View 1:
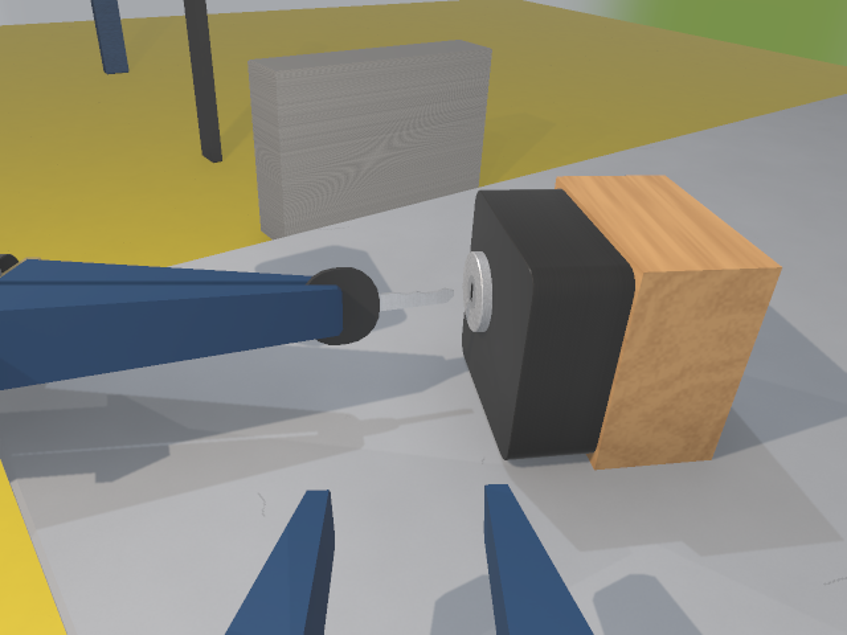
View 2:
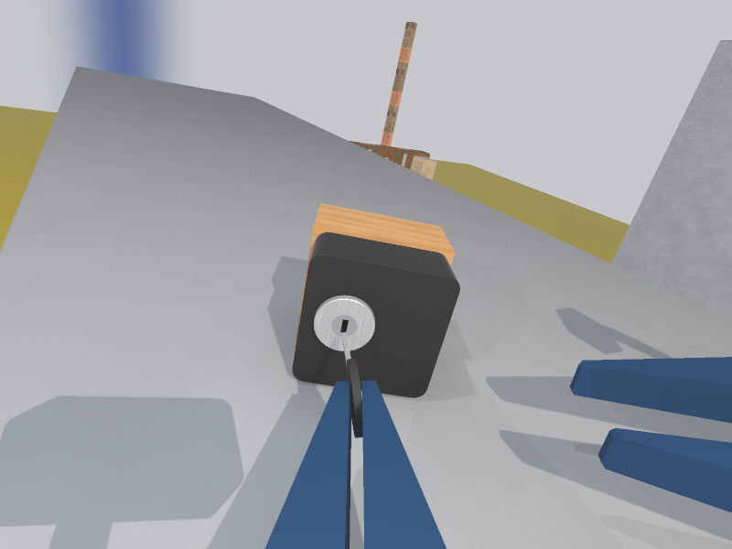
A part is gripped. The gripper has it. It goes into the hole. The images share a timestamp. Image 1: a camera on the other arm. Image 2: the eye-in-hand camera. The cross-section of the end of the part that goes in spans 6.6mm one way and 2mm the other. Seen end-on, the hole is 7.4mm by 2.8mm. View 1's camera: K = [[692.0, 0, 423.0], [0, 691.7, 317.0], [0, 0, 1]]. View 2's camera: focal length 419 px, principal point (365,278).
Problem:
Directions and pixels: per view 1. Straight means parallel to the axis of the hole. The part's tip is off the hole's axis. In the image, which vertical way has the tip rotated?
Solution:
Up
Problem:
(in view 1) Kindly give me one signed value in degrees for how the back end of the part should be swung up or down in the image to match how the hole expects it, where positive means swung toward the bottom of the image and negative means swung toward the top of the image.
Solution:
-4°
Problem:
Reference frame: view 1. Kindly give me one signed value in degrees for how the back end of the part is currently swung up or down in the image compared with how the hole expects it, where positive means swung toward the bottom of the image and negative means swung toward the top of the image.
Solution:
+4°
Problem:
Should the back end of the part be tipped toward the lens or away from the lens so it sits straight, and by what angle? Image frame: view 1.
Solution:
Away from the lens, 6°
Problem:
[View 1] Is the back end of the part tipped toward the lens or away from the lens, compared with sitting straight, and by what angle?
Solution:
Toward the lens, 6°
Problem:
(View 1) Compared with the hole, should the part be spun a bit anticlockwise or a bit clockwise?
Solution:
clockwise
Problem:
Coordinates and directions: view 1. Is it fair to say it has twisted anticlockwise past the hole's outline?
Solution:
Yes
